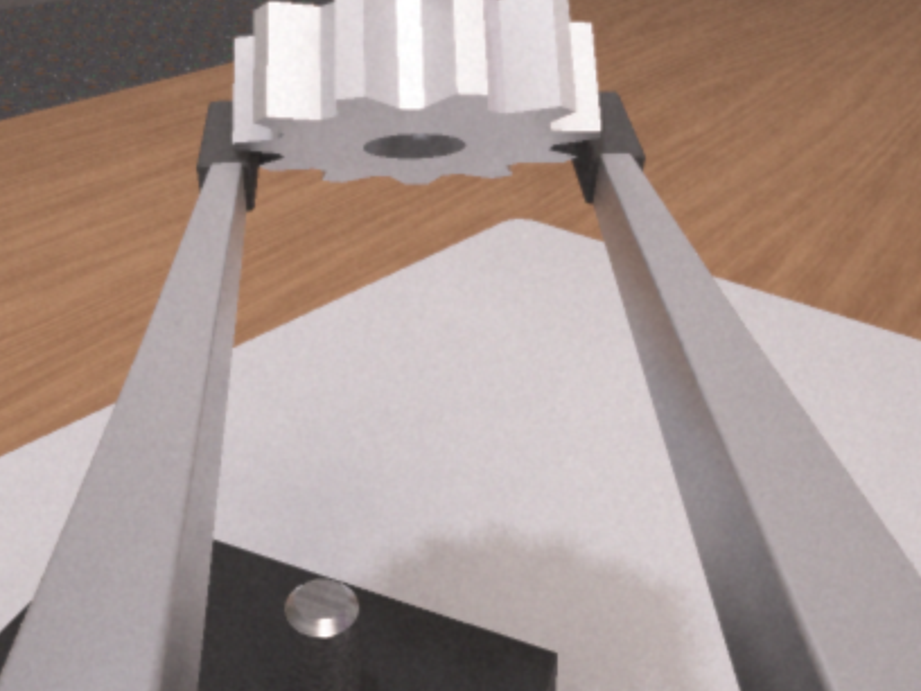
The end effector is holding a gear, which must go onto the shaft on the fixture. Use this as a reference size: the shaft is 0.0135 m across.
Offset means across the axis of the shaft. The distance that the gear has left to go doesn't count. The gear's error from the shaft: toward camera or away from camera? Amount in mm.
Toward camera, 4.4 mm.
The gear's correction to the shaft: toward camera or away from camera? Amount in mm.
Away from camera, 4.4 mm.
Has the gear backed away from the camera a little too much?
No
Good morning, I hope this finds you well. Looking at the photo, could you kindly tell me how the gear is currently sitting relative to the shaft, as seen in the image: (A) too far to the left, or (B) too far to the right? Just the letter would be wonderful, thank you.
B
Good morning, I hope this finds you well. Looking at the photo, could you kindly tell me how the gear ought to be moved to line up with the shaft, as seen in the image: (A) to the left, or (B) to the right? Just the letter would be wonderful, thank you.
A
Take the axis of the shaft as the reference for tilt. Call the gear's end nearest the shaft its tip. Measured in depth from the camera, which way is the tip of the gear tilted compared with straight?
Toward the camera
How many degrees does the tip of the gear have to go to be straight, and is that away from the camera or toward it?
32.1°, away from the camera
